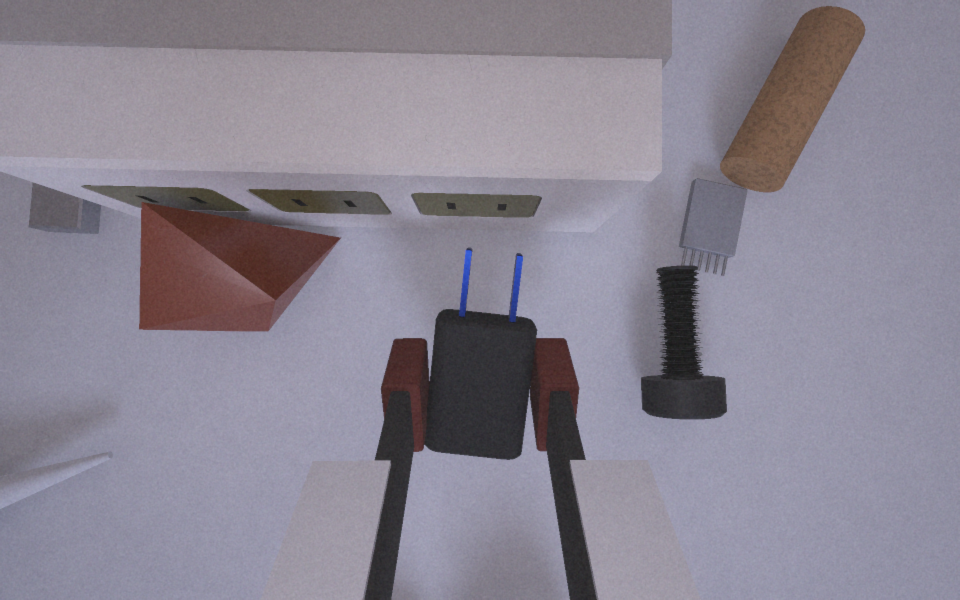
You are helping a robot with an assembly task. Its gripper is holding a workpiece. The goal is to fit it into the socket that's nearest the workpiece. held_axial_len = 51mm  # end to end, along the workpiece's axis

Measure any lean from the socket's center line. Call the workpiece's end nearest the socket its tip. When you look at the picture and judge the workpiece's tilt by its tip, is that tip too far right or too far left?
The tip is too far right.
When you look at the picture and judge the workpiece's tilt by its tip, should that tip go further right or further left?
The tip should go further left.
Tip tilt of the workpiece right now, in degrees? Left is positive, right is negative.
-5°
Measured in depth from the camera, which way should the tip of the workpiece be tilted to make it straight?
Away from the camera
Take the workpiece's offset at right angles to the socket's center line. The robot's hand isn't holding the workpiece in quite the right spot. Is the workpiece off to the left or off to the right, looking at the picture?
It's off to the right.
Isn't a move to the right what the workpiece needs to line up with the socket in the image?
No
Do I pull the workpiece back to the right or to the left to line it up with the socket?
left
